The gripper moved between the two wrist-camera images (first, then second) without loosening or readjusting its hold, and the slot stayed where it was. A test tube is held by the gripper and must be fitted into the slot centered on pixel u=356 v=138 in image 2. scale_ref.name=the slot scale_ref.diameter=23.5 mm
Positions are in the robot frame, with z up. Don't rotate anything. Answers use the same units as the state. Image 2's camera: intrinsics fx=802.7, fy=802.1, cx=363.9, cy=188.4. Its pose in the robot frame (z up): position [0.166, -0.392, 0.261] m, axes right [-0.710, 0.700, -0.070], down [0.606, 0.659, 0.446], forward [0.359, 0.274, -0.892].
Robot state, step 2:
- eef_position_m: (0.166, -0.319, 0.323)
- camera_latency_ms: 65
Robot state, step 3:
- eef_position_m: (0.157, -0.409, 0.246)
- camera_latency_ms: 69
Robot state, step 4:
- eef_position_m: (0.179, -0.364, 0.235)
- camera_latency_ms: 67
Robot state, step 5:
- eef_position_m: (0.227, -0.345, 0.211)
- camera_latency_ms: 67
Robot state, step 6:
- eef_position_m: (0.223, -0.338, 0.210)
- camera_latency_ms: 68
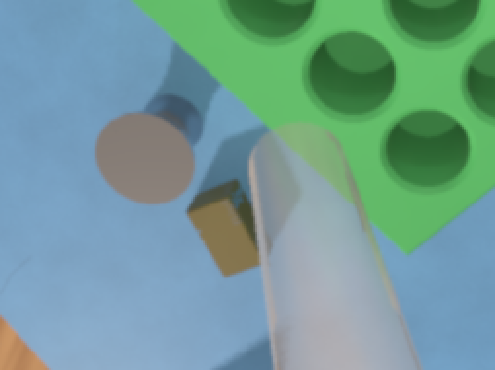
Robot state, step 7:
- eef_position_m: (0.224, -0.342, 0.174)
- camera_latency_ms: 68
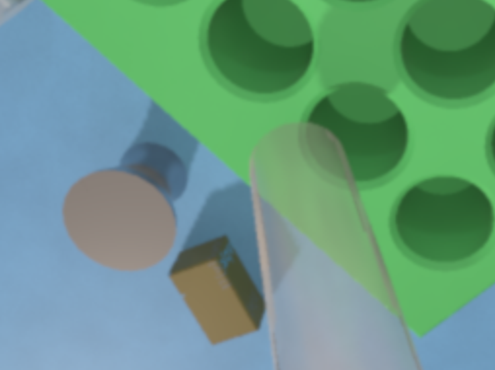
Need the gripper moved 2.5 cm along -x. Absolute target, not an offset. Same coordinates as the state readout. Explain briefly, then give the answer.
Now at (0.224, -0.342, 0.174)
Move by (-0.025, 0.000, 0.000)
x: 0.224 - 0.025 = 0.199
y: -0.342 + 0.000 = -0.342
z: 0.174 + 0.000 = 0.174
Final answer: (0.199, -0.342, 0.174)
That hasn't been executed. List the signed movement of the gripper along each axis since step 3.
(0.067, 0.067, -0.072)
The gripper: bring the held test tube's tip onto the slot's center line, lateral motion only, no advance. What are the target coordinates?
(0.214, -0.335, 0.174)
